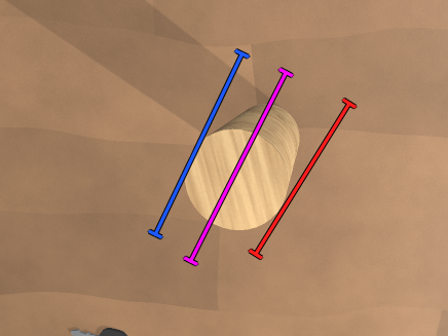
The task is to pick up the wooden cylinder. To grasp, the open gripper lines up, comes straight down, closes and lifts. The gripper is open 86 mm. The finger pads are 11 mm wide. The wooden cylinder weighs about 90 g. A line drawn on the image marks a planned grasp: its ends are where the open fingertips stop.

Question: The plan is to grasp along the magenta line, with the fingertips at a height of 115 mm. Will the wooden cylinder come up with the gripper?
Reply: Yes
